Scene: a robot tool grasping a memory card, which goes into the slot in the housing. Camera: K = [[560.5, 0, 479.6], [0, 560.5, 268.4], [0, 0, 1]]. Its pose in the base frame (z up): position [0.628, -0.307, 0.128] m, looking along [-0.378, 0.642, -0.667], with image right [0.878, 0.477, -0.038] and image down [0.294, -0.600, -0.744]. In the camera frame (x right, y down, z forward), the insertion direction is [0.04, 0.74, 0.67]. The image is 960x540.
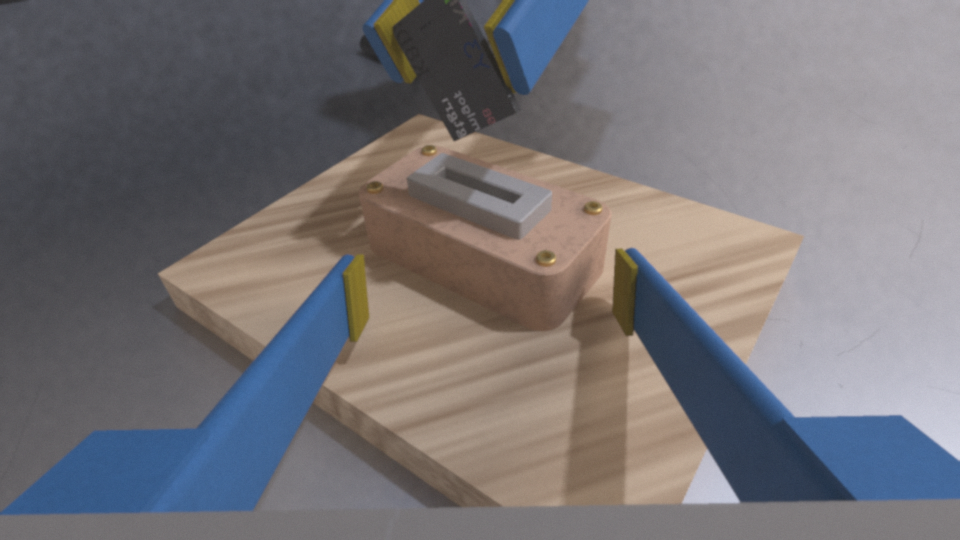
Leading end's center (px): (485, 126)
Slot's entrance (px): (477, 183)
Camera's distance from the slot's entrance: 15.7 cm
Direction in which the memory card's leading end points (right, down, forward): [0.49, 0.82, 0.30]
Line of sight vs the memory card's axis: 85 degrees
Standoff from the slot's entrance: 18.6 mm
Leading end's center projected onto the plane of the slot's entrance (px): (487, 188)
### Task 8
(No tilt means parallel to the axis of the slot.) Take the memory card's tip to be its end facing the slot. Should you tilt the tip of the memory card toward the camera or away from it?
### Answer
away
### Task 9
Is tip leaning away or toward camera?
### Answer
toward
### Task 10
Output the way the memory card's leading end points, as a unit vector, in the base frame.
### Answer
[0.56, -0.07, -0.83]
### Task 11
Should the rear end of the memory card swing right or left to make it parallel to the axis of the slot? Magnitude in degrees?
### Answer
Right, 27 degrees
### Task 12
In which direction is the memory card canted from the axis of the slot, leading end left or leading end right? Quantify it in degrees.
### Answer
Right, 27 degrees
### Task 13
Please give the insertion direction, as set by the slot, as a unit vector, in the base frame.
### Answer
[0.00, 0.00, -1.00]
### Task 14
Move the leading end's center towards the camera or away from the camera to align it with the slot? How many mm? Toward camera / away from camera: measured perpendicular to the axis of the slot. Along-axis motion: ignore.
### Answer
Away, 2.5 mm
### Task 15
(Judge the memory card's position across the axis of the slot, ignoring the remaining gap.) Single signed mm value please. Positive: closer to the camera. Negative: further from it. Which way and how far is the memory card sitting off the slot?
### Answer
2.5
